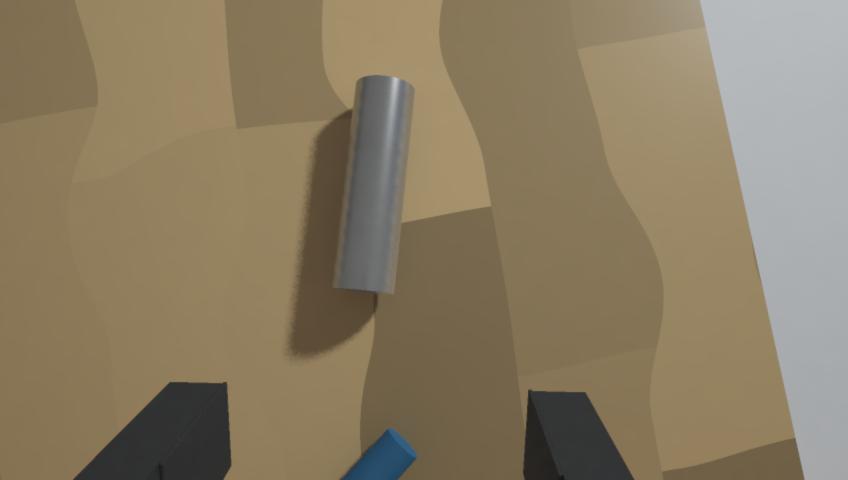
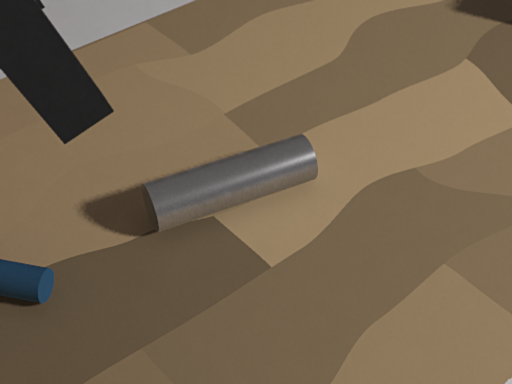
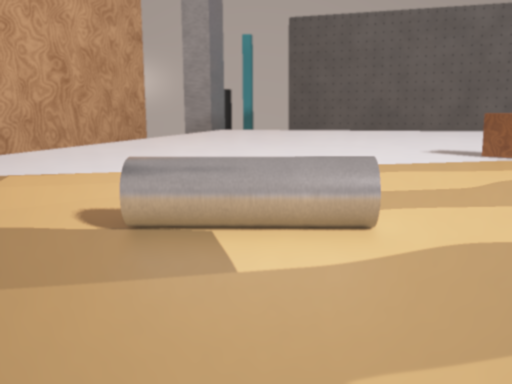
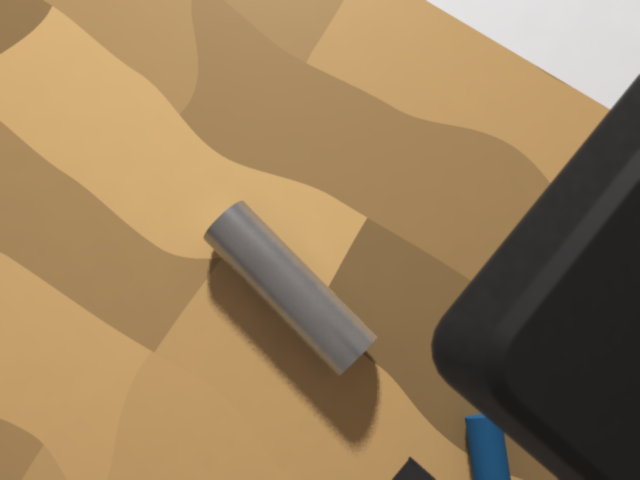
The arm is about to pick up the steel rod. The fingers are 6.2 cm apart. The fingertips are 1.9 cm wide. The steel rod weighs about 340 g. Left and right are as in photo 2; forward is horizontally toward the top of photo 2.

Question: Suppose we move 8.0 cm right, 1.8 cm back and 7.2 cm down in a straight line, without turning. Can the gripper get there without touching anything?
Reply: Yes.
